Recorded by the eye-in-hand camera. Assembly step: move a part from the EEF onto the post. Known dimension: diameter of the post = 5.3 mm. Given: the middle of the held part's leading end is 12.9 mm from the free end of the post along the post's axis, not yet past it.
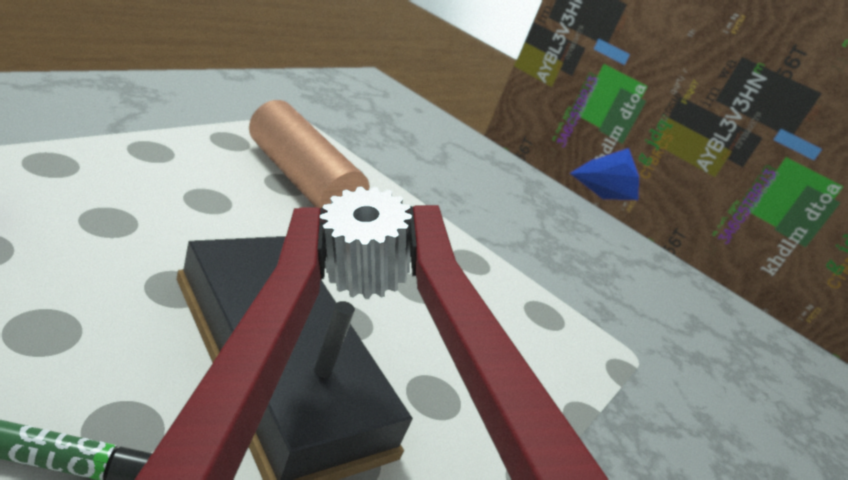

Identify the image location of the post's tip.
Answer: (345,307)

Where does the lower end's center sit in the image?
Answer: (368,268)

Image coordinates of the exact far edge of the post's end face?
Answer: (347,301)

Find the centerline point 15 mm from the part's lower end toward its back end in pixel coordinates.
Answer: (366,223)

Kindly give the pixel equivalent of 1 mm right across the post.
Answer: 3.8

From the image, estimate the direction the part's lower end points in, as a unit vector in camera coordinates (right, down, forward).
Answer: [-0.03, 0.75, 0.66]

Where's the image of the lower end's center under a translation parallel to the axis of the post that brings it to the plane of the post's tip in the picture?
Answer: (354,306)

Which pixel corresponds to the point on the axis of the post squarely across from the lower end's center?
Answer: (358,269)

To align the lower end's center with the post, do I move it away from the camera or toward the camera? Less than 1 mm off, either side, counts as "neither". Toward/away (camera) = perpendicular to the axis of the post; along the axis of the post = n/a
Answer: toward

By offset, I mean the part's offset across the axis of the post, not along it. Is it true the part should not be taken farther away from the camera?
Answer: Yes

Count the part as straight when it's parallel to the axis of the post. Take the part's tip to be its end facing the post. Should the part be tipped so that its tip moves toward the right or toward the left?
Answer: Its tip should move toward the left.

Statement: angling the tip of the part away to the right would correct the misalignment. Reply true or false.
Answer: false

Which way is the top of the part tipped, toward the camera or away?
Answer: toward

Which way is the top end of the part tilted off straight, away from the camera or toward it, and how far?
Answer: Toward the camera, 12.4 degrees

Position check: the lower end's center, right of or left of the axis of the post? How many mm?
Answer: right, 2.2 mm

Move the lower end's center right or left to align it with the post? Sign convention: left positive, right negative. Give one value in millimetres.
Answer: 2.2
